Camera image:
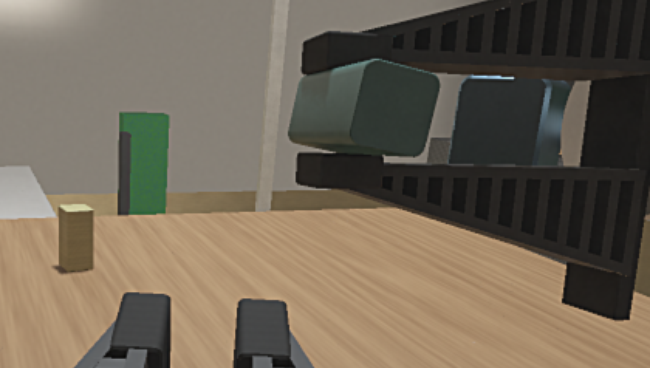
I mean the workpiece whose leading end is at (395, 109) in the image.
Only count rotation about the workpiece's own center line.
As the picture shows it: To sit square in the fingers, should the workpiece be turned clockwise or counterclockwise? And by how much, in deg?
Counterclockwise, 10°
